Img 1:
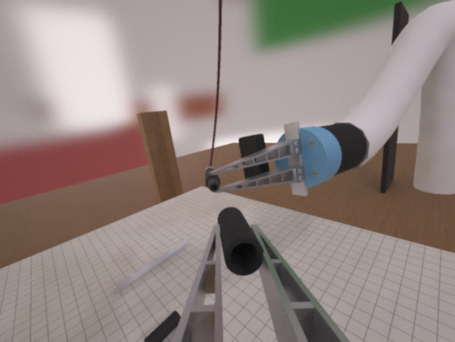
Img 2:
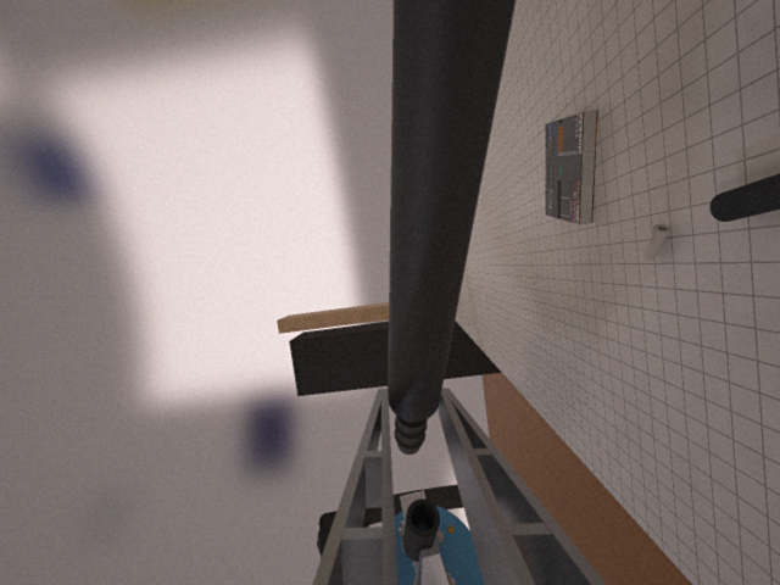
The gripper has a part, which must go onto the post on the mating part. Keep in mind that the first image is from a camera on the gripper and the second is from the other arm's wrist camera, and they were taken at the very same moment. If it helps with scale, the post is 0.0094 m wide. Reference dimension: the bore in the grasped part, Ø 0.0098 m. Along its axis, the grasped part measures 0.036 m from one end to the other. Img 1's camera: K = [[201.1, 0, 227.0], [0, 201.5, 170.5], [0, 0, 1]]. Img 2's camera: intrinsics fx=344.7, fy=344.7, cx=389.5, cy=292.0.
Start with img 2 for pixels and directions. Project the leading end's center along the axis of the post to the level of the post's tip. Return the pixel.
(436, 456)
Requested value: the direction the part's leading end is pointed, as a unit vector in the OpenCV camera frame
[0.01, -0.76, -0.65]
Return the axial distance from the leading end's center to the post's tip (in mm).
52.9 mm
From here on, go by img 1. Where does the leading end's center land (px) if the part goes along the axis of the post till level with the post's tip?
(221, 196)
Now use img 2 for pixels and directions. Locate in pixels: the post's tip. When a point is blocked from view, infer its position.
(408, 442)
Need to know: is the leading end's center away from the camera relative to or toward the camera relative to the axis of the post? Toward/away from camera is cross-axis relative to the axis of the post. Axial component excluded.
toward
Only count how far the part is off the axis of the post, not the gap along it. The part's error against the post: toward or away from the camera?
Toward
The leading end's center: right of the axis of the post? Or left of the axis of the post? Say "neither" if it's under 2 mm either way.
right
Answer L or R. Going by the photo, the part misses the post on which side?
R
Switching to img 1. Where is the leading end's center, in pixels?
(230, 219)
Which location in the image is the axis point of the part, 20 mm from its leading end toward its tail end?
(236, 235)
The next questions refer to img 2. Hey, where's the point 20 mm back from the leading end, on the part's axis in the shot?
(419, 532)
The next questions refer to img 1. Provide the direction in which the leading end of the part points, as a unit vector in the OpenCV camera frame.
[-0.11, -0.10, 0.99]
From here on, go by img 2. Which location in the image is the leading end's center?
(423, 517)
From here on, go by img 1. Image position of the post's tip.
(214, 187)
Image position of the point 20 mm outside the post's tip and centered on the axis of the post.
(215, 192)
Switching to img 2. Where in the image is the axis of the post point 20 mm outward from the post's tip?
(406, 470)
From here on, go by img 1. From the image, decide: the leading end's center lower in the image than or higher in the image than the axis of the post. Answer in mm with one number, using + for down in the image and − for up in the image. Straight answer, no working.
7.1
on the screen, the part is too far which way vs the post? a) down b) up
a
